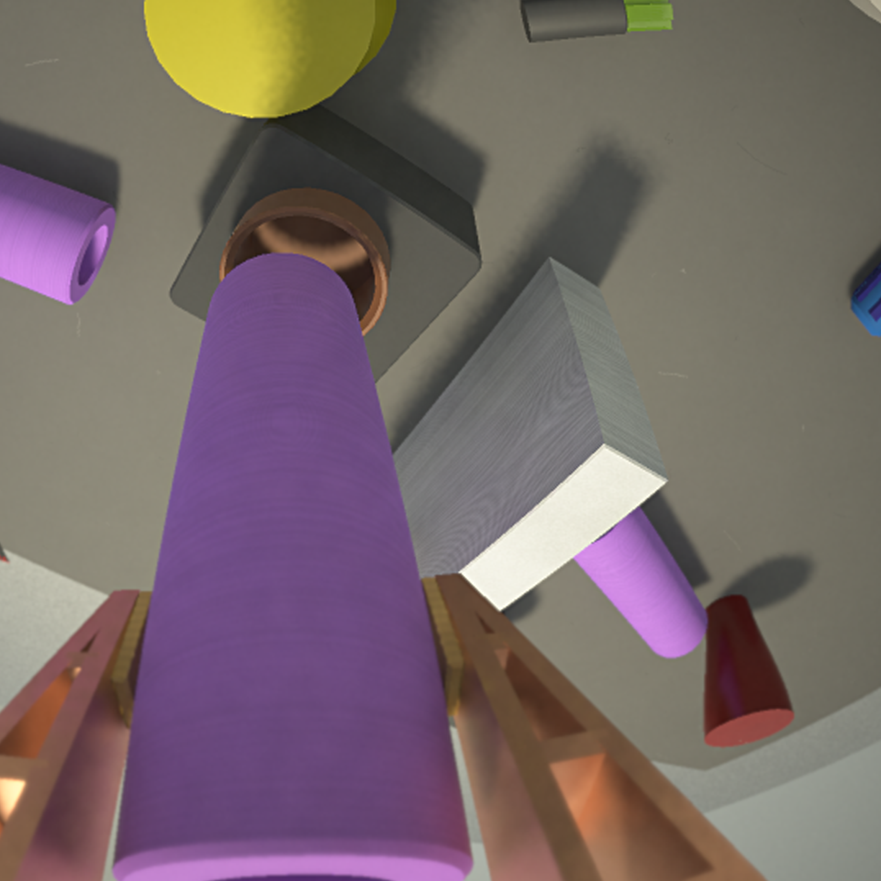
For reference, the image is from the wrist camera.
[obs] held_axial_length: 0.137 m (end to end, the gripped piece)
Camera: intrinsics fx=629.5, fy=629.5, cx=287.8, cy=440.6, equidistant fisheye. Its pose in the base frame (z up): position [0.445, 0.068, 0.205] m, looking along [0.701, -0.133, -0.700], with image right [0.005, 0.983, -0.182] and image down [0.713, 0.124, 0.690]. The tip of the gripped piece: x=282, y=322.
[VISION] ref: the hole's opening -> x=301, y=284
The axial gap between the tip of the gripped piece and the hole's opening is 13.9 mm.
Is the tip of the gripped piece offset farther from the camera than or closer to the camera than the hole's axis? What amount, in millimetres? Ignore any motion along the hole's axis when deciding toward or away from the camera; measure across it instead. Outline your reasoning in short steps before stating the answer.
Tip at x=282, y=322, hole at x=301, y=284
Gap along the axis ≈ 13.9 mm
Pushed straight in, it lands at x=291, y=295
Its miss has a component of 13.7 px farther from the camera
Scale that way ≈ 2.97 px/mm
Offset = 13.7 / 2.97 = 4.6 mm
Answer: Farther, 4.6 mm
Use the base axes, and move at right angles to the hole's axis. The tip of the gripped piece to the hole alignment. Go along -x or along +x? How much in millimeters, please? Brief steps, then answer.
Move right ≈ 1.8 mm, along [0.27, 0.96, 0.00]
Move farther from the camera ≈ -4.6 mm, along [0.96, -0.27, 0.00]
x: 1.8 × 0.27 + -4.6 × 0.96 = -3.9 mm
Answer: -x, 3.9 mm
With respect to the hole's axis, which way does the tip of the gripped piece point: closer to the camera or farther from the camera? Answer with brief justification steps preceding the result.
Tip at x=282, y=322
50 mm back along its center line: x=284, y=431
If it were straight, that would be at x=237, y=454
The difference has a component of 31.0 px closer to the camera
At about 3.36 px/mm, that's 31.0 / 3.36 = 9.2 mm
Its rear end leans asin(9.2 / 50) = 11° that way, so its tip points farther from the camera
Answer: Farther
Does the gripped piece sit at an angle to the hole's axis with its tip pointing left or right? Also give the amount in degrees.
Left, 9°
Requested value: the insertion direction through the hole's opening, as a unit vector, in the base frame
[0.00, 0.00, -1.00]
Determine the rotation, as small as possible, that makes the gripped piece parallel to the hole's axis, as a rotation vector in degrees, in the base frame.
[11, 8, 0]
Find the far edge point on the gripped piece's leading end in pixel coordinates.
x=263, y=383
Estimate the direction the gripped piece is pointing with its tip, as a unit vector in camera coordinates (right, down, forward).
[-0.02, -0.60, 0.80]
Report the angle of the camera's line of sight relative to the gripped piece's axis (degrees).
26°
